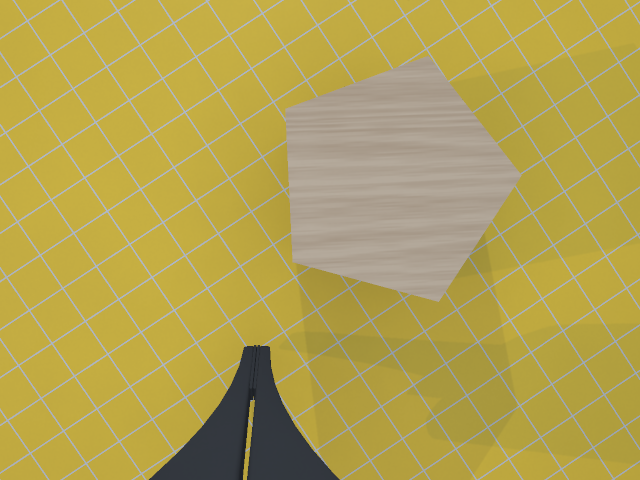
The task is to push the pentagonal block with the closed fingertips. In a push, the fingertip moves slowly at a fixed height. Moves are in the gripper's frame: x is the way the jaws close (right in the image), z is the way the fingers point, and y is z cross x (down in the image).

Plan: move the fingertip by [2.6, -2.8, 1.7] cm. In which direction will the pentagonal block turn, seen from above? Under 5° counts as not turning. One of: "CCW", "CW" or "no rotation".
no rotation
